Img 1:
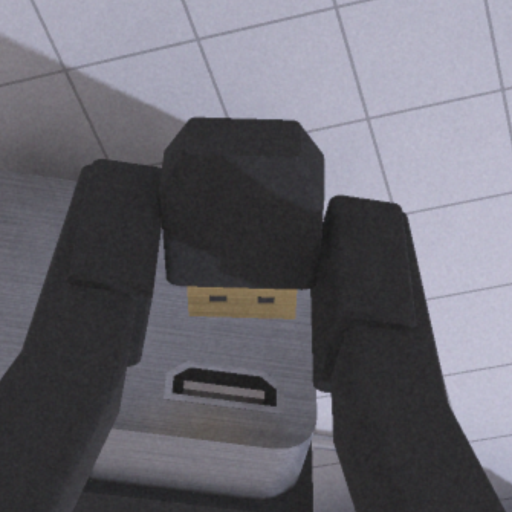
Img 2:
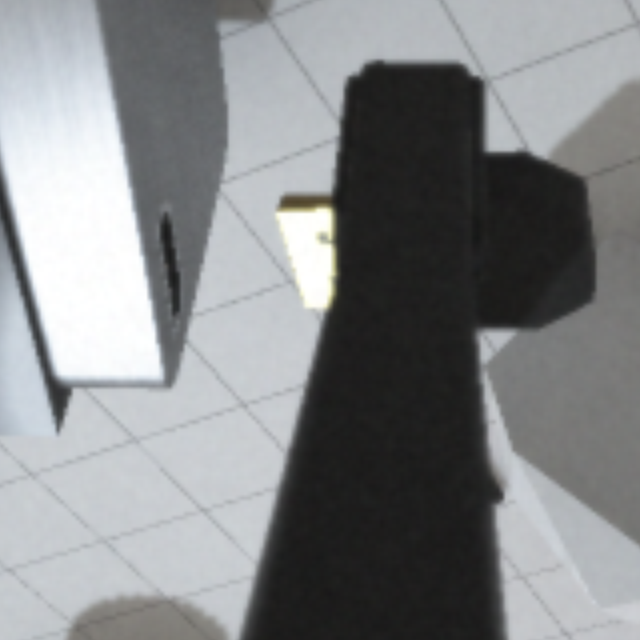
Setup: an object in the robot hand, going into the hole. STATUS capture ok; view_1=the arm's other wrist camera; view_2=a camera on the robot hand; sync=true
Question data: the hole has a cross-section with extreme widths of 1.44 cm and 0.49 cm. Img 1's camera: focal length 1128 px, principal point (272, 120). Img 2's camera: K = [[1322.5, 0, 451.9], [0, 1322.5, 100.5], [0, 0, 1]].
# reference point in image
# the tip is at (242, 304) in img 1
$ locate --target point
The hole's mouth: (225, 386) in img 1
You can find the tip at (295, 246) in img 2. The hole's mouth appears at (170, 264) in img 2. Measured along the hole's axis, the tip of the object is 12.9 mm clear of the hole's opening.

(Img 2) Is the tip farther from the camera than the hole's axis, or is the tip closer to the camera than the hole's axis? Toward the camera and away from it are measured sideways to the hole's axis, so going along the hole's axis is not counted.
Farther
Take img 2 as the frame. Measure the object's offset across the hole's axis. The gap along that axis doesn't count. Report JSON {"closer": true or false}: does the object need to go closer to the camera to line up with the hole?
{"closer": true}
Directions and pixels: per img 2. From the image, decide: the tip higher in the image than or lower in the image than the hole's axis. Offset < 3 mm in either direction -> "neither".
neither
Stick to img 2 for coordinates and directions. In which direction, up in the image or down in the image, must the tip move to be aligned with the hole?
Down
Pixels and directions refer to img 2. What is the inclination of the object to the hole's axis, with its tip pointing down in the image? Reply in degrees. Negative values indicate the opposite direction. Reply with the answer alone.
2
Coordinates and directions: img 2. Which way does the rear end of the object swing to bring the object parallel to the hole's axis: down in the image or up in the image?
Down
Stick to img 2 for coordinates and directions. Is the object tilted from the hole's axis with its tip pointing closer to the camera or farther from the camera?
Farther
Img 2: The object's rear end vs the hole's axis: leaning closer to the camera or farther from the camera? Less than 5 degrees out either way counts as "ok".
Closer
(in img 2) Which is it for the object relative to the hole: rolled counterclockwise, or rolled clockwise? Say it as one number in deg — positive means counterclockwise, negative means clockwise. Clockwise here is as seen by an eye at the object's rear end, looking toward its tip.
0
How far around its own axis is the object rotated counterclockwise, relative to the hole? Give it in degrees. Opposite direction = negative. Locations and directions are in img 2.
0
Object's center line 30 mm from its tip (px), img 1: (243, 148)
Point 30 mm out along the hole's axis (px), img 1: (265, 228)
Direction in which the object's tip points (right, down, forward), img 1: [-0.02, 0.71, 0.70]
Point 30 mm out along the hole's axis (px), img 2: (453, 268)
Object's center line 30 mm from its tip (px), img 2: (571, 240)
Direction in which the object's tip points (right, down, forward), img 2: [-0.98, 0.04, 0.20]
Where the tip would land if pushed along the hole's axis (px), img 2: (176, 244)
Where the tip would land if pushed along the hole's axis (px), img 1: (226, 367)
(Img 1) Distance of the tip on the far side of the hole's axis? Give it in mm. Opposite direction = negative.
3.2
